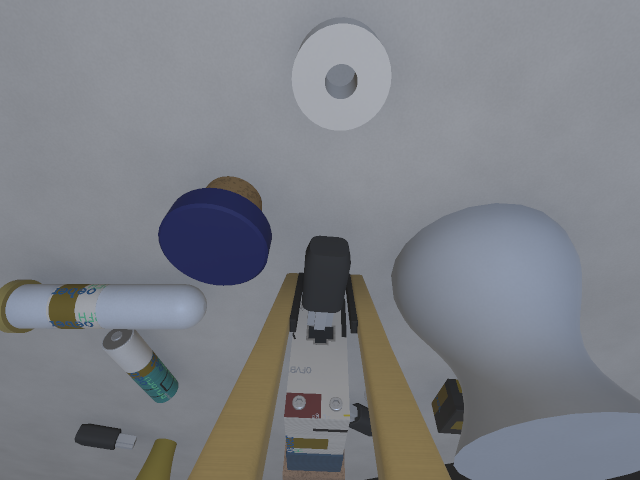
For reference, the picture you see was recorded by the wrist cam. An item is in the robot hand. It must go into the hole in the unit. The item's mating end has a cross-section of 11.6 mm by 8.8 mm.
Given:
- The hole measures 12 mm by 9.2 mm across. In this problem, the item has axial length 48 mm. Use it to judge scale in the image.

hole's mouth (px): (321, 332)
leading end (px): (319, 320)
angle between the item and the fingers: 69°
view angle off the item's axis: 37°

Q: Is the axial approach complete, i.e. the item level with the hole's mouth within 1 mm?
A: no
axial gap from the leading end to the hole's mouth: 0.38 cm
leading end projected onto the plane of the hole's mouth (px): (319, 325)

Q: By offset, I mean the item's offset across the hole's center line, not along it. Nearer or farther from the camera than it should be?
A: farther

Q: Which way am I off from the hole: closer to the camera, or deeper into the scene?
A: Deeper into the scene.

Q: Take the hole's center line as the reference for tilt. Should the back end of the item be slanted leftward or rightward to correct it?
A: It should be slanted leftward.

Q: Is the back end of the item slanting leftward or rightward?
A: It slants rightward.
